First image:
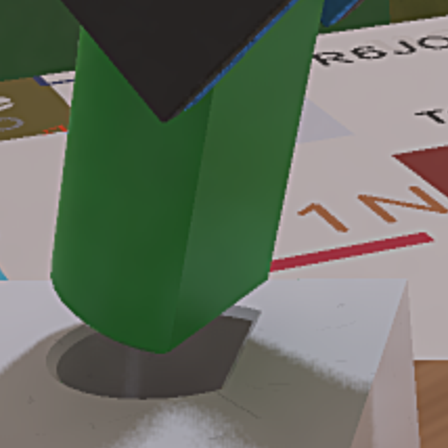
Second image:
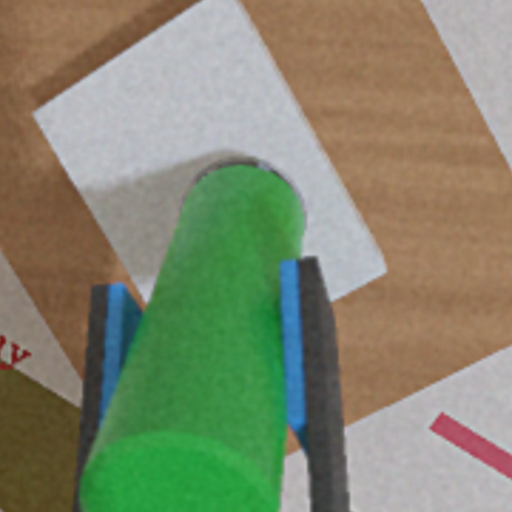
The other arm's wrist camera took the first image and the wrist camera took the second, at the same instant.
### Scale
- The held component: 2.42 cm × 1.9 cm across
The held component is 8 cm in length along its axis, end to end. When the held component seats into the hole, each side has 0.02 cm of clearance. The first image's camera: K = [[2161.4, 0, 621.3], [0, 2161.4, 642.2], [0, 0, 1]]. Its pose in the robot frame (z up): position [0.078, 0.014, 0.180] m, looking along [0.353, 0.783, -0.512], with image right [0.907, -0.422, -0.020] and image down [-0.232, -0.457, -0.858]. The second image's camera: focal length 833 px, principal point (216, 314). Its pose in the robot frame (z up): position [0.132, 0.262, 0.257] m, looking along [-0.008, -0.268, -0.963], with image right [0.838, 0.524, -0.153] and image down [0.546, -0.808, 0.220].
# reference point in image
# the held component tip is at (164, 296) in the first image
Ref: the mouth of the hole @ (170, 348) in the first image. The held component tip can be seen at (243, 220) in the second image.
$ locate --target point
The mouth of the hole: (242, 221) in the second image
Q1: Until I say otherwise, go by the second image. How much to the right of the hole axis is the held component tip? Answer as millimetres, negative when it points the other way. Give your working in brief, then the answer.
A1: Tip at (243, 220), hole at (242, 221)
Gap along the axis ≈ 5.5 mm
Pushed straight in, it lands at (246, 217)
Its miss has a component of 4.7 px to the right
Scale that way ≈ 4.85 px/mm
Offset = 4.7 / 4.85 = 1.0 mm
So: 1.0
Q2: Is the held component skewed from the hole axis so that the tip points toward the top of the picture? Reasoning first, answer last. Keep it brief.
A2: Tip at (243, 220)
50 mm back along its center line: (210, 368)
If it were straight, that would be at (200, 260)
The difference has a component of 112.7 px toward the bottom of the picture
At about 6.76 px/mm, that's 112.7 / 6.76 = 16.7 mm
Its rear end leans asin(16.7 / 50) = 20° that way, so its tip points toward the top of the picture
So: yes
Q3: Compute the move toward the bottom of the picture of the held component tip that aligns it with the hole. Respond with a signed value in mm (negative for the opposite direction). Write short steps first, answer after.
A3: Tip at (243, 220), hole at (242, 221)
Gap along the axis ≈ 5.5 mm
Pushed straight in, it lands at (246, 217)
Its miss has a component of 4.3 px toward the top of the picture
Scale that way ≈ 4.88 px/mm
Offset = 4.3 / 4.88 = 0.9 mm
So: 0.9
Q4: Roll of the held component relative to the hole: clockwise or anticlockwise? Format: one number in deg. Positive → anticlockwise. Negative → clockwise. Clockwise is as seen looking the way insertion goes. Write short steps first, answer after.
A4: Across its tip, its midline runs from (190, 228) to (297, 212)
Matched to the hole, that would run from (198, 244) to (290, 195)
So it's rolled about 21° clockwise
So: -21
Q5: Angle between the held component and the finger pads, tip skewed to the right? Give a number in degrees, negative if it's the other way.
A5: 0
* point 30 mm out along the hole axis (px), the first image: (133, 75)
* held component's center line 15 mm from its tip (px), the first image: (184, 176)
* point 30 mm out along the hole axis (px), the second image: (220, 241)
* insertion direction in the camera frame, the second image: [0.15, -0.22, 0.96]
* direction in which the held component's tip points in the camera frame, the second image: [0.13, -0.53, 0.84]
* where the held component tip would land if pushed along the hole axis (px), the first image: (170, 343)
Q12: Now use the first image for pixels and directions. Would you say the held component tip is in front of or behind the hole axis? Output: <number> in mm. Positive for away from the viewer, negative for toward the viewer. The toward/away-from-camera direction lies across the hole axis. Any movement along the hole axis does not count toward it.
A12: 1.3
